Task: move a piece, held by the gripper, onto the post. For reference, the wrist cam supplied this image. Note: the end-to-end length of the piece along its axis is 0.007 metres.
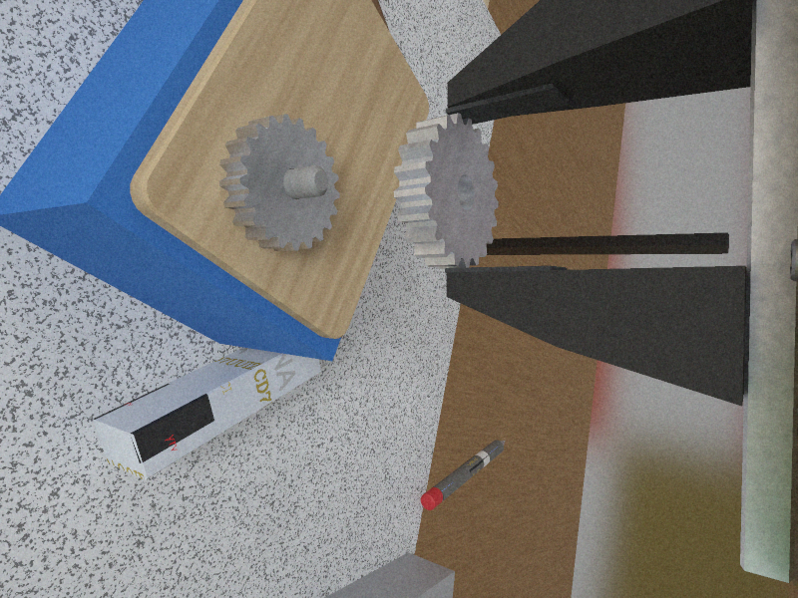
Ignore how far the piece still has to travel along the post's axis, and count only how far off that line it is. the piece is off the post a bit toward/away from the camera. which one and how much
away, 9.5 mm
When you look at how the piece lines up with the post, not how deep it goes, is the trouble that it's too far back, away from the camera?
Yes
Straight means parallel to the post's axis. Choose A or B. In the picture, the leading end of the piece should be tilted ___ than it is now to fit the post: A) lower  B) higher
B
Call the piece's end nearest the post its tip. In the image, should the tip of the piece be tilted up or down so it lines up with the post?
up
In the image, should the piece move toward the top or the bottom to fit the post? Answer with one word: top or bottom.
top
